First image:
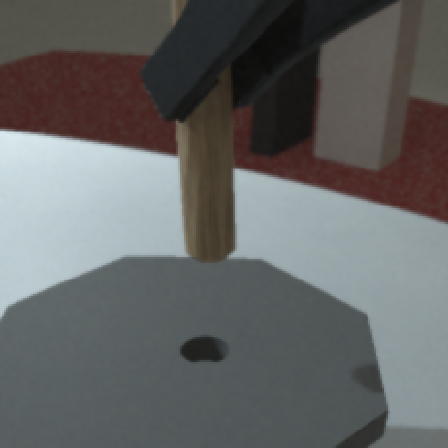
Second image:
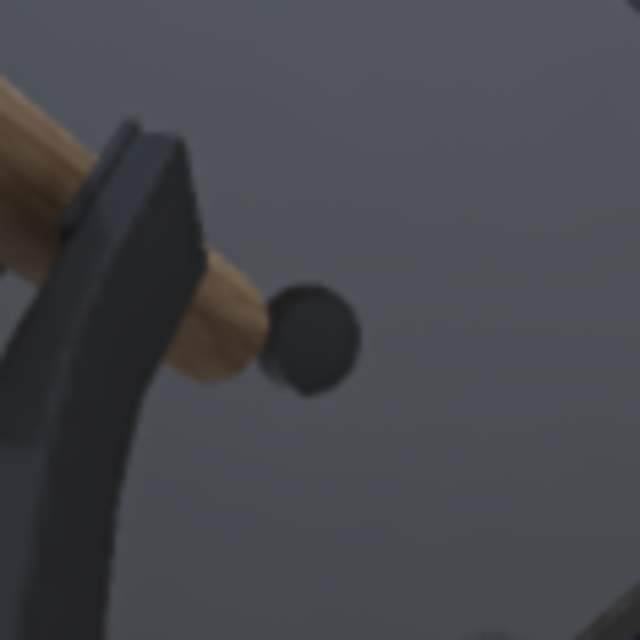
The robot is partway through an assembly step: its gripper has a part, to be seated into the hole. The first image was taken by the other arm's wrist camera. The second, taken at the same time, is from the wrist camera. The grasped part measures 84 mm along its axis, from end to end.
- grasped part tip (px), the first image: [210, 256]
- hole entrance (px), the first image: [205, 349]
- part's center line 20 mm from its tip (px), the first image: [206, 171]
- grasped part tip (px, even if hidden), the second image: [217, 329]
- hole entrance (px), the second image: [306, 339]
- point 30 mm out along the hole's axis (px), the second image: [208, 302]
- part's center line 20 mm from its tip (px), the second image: [142, 277]
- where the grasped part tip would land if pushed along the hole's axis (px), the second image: [303, 359]
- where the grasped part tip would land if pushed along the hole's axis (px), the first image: [210, 353]
